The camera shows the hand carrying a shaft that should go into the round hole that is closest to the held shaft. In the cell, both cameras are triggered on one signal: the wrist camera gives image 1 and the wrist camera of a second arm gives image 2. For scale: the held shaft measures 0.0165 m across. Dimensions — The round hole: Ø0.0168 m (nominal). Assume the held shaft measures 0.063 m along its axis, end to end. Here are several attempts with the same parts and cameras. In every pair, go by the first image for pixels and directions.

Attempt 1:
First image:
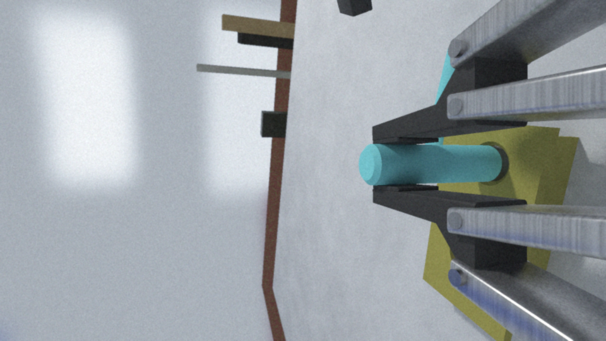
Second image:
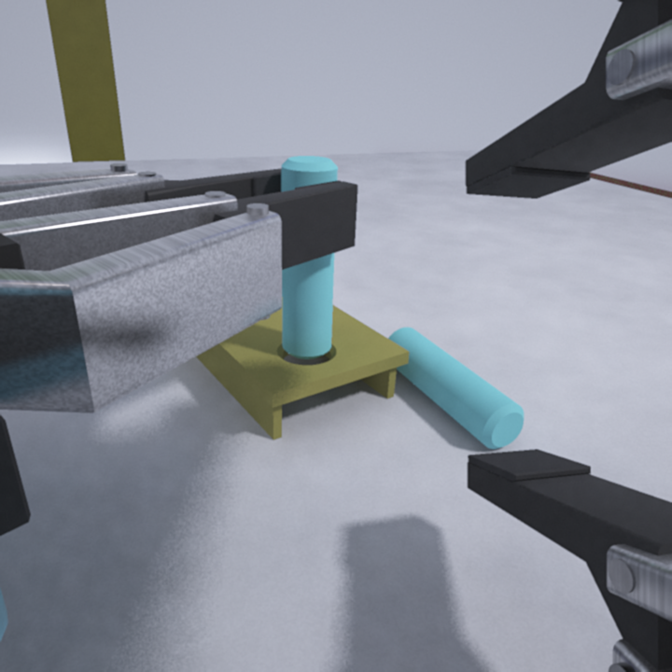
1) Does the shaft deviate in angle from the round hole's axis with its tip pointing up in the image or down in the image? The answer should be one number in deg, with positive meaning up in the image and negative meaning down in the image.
0
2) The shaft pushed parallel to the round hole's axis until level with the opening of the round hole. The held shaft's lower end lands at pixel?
[488, 163]

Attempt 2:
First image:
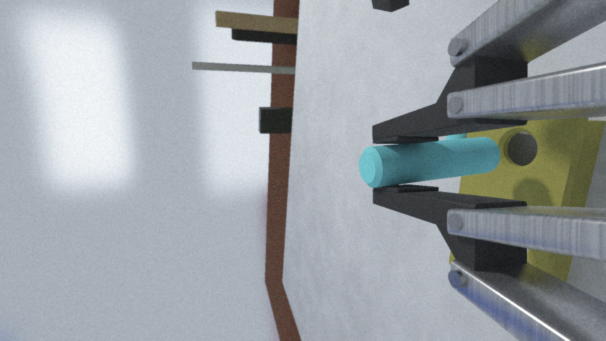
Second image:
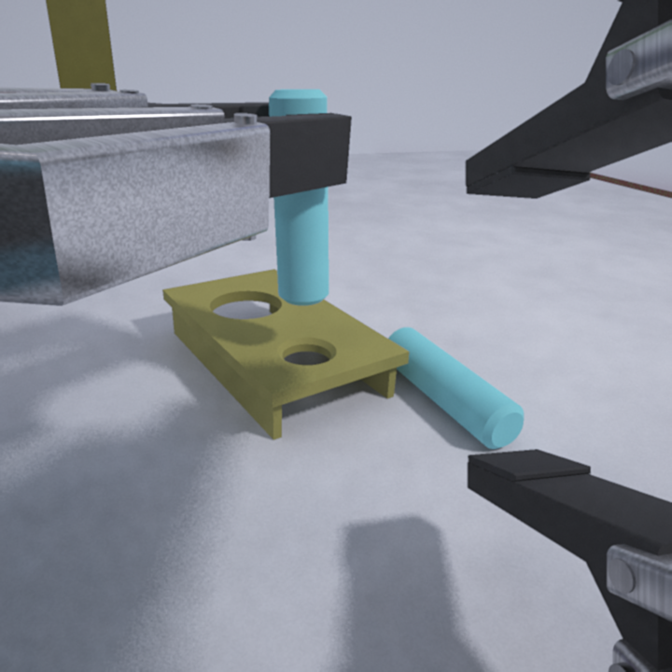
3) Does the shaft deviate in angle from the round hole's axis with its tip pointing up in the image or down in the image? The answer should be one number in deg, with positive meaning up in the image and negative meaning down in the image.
3
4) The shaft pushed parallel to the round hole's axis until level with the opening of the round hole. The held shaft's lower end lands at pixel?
[516, 153]

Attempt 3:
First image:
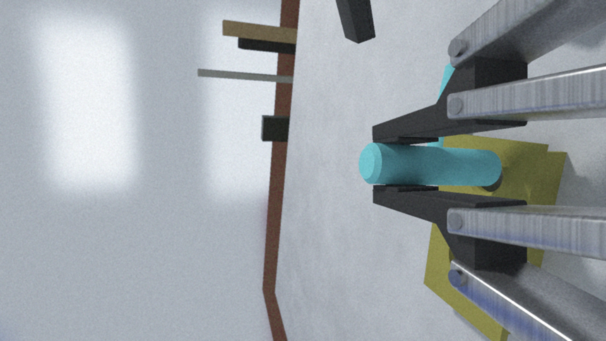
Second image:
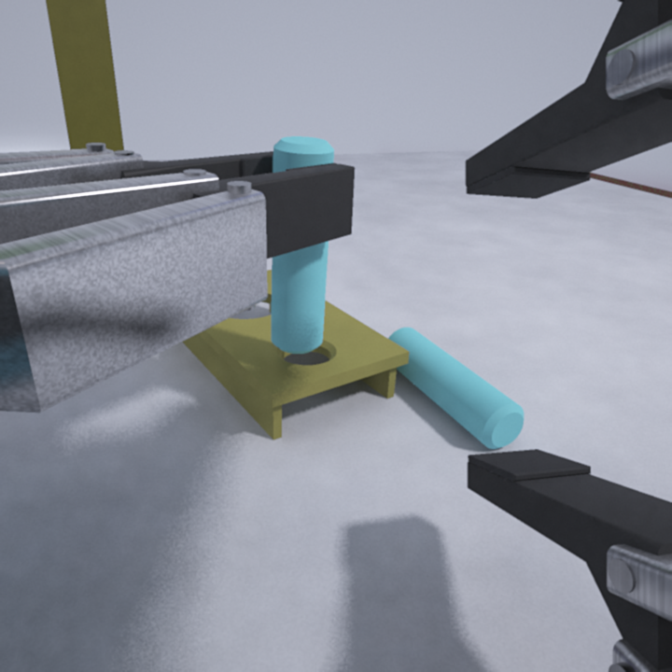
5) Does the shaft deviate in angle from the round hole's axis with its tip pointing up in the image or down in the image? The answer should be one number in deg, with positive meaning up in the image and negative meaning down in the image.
-2
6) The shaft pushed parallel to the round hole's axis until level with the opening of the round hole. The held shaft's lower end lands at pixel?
[499, 167]

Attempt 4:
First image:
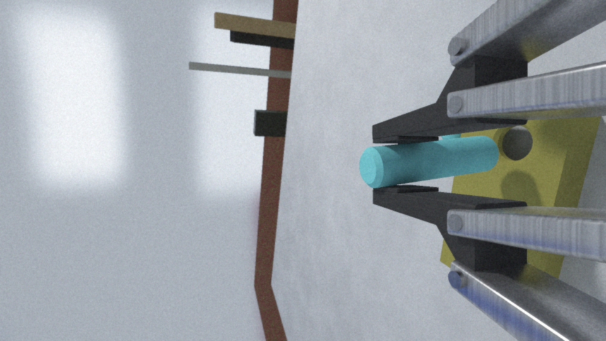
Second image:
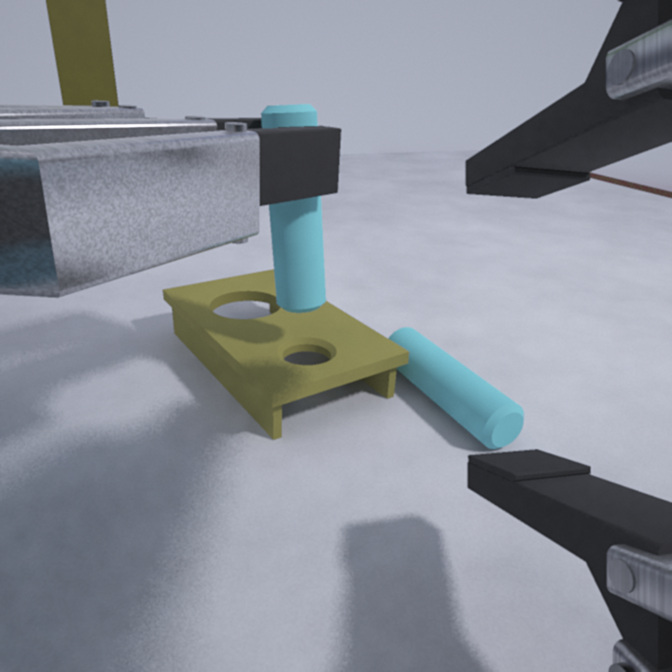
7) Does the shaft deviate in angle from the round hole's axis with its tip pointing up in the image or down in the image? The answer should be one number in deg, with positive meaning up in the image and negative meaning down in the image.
6
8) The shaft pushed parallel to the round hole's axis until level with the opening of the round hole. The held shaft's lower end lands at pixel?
[507, 153]
